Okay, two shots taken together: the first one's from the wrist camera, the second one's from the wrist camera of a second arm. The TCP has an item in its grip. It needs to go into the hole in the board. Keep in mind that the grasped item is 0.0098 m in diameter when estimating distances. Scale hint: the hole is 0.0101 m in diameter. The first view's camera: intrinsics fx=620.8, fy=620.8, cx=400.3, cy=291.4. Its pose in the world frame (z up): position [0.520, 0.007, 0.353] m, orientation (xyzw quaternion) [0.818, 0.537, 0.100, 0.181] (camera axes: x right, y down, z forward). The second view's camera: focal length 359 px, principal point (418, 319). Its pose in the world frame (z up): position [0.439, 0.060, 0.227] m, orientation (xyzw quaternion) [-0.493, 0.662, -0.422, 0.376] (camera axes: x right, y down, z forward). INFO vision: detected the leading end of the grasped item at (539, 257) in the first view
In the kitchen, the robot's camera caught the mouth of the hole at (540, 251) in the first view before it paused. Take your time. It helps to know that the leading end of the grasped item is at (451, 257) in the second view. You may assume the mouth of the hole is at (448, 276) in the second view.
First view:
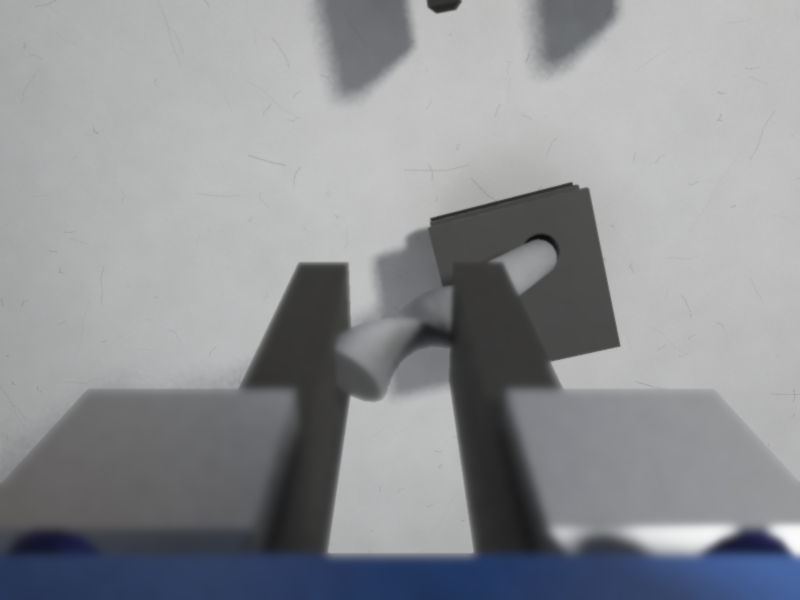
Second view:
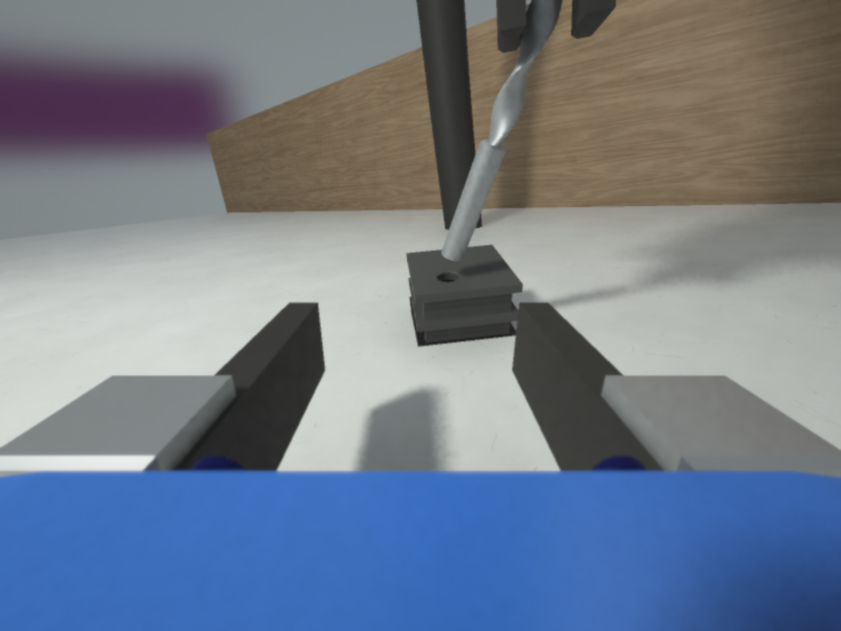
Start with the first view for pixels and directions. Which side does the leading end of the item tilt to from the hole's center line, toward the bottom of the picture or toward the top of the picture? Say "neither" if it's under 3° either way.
neither
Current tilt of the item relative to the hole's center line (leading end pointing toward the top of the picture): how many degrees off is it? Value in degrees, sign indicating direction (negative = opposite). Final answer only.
-1
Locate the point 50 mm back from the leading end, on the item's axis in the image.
(483, 291)
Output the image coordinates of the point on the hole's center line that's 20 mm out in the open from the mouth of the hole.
(550, 264)
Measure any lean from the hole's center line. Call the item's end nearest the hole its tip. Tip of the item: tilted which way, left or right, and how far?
20° to the right
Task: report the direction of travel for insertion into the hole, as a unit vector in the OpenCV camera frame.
[0.08, -0.22, 0.97]
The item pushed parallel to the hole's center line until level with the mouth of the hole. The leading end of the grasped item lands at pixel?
(534, 251)
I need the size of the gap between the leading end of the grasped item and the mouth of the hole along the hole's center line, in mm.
9 mm
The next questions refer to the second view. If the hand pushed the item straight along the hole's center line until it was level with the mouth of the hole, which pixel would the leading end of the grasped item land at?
(451, 276)
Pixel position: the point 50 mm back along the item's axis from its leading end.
(497, 135)
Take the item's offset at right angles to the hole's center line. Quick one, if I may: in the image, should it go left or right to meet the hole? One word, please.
left
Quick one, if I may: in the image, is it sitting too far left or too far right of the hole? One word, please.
right
